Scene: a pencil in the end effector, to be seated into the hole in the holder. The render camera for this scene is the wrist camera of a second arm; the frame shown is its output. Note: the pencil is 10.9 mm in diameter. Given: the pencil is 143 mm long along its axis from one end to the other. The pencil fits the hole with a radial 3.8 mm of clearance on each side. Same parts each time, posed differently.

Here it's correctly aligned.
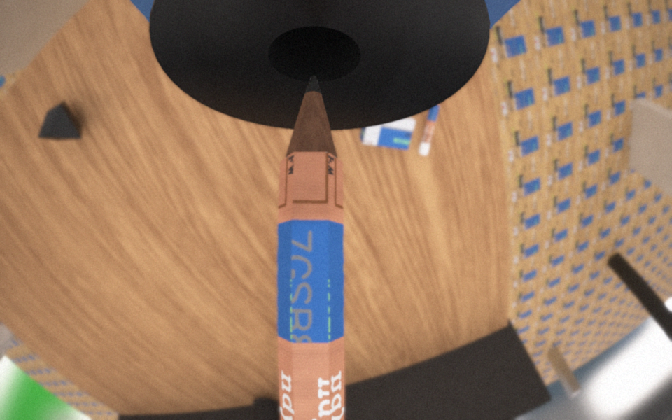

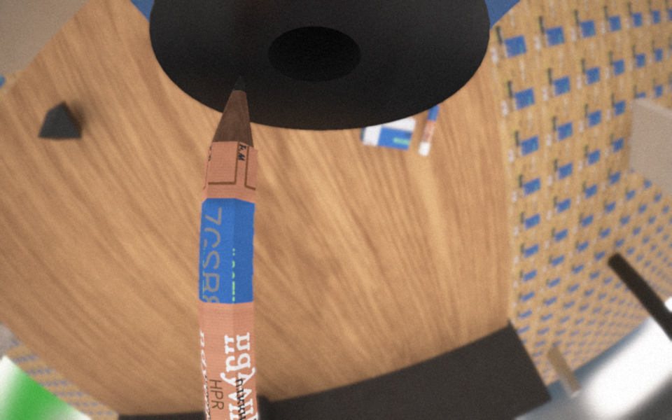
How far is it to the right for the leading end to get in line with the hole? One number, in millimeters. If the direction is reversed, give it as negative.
15

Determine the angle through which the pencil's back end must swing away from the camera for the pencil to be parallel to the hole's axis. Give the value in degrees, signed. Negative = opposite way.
-1

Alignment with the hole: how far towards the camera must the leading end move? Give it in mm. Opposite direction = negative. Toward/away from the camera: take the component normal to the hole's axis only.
9
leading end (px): (241, 77)
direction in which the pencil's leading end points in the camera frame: [0.00, -0.98, 0.17]

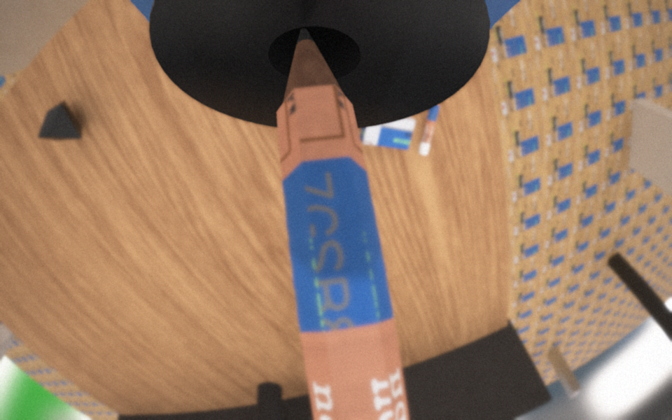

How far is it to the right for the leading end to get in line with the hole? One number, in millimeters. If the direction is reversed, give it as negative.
2

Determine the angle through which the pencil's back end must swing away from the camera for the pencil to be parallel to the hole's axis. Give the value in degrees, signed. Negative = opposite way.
8

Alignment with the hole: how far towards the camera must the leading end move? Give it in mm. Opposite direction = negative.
-9
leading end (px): (303, 30)
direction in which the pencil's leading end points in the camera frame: [-0.15, -0.94, 0.31]

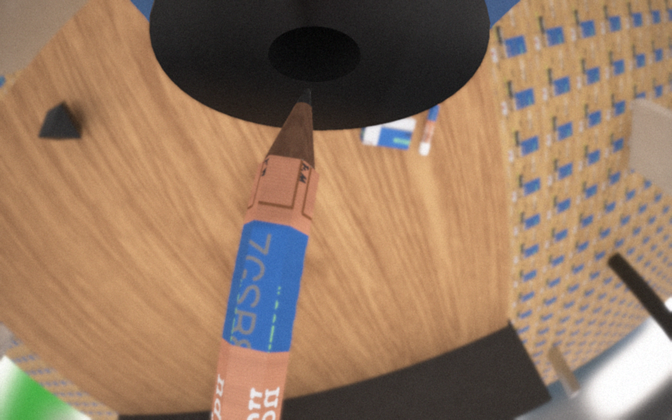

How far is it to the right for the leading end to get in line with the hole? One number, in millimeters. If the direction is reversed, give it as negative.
1

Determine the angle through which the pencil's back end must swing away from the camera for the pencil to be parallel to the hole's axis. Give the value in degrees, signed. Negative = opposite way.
6

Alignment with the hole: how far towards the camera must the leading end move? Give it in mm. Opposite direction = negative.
2
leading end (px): (307, 89)
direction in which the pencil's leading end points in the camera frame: [0.15, -0.94, 0.30]
